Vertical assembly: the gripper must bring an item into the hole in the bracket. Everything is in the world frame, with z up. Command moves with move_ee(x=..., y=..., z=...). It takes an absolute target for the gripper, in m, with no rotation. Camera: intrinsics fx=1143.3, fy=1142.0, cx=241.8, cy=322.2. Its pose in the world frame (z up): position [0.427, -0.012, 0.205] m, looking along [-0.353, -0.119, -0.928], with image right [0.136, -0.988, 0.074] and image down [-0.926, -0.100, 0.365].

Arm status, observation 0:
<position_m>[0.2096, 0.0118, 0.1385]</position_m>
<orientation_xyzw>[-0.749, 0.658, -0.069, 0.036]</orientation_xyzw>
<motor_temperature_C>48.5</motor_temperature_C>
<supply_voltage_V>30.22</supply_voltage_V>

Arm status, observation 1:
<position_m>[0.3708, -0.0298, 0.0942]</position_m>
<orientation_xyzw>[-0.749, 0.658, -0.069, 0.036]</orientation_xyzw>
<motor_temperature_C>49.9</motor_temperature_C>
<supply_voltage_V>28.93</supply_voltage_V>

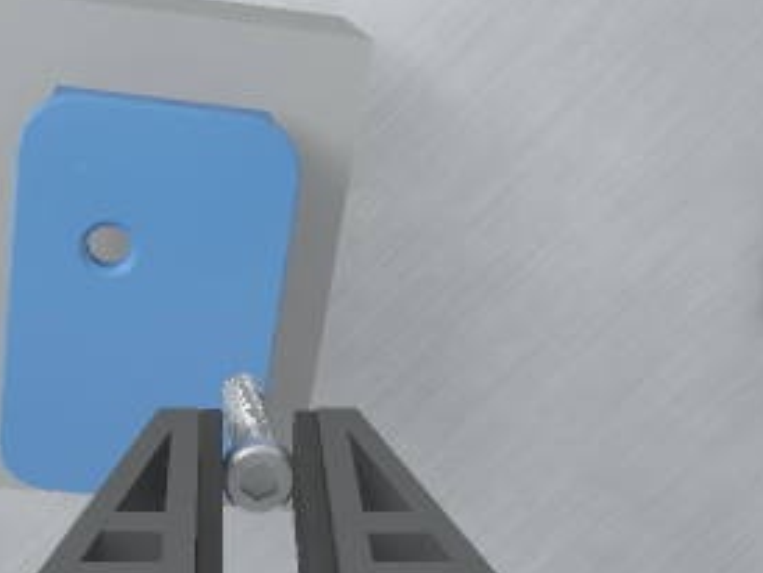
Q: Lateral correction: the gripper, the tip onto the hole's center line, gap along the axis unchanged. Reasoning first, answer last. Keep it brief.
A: Now at [0.3708, -0.0298, 0.0942]
Move by [0.0095, 0.0187, 0.0000]
x: 0.3708 + 0.0095 = 0.3803
y: -0.0298 + 0.0187 = -0.0111
z: 0.0942 + 0.0000 = 0.0942
Answer: move_ee(x=0.3803, y=-0.0111, z=0.0942)

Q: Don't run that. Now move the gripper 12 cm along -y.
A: move_ee(x=0.3708, y=-0.1498, z=0.0942)

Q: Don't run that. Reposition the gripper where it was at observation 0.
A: move_ee(x=0.2096, y=0.0118, z=0.1385)
